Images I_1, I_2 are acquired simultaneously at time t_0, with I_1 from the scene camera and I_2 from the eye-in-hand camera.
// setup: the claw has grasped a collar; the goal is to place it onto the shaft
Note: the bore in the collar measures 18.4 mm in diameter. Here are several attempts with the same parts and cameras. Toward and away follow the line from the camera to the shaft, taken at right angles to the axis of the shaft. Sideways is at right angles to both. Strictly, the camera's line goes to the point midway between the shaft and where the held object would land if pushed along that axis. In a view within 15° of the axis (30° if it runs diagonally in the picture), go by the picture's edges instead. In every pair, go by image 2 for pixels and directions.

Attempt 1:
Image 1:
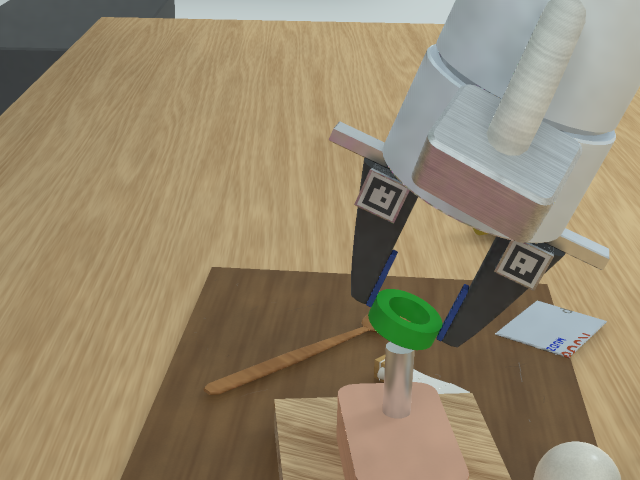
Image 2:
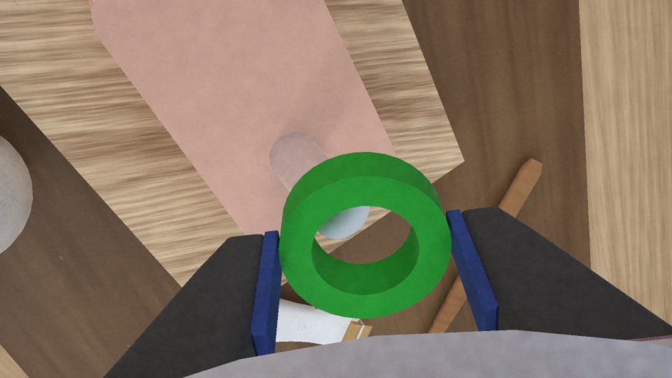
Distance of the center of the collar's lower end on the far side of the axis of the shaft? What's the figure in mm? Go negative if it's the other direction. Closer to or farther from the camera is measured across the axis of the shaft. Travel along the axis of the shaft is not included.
-3.1

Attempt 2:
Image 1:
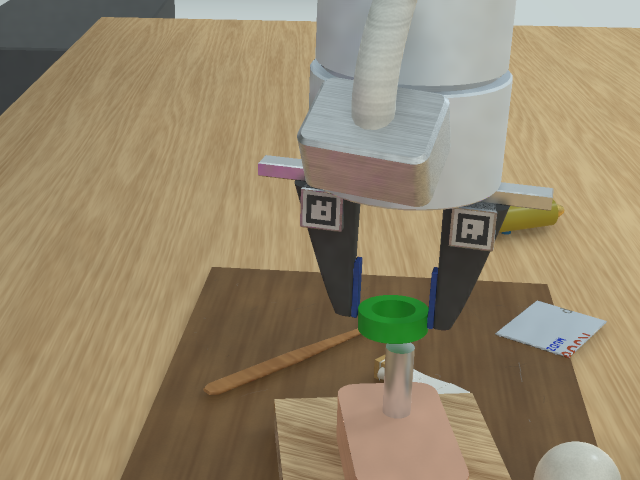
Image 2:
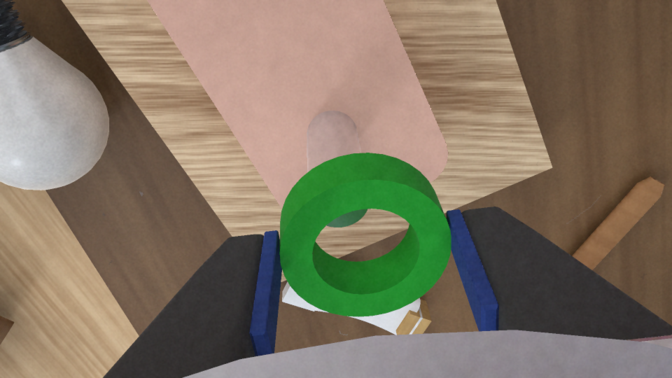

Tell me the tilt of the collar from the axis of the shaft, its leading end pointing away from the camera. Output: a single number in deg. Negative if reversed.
-2

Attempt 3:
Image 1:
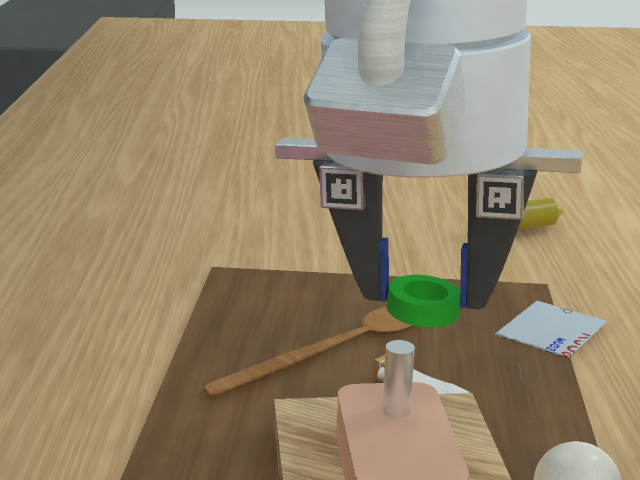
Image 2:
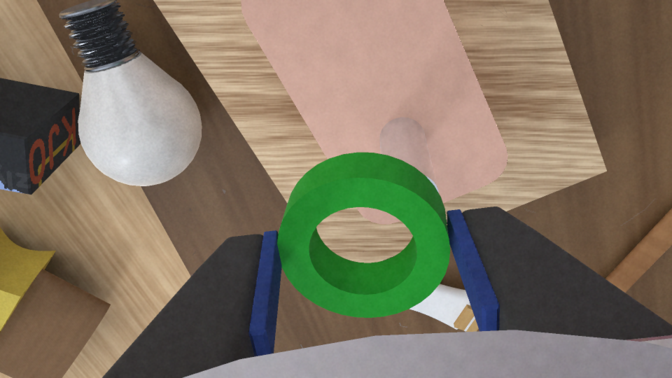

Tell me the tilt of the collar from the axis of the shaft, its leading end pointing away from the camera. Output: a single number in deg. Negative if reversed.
0

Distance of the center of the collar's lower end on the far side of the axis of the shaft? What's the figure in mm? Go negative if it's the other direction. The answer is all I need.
-8.9
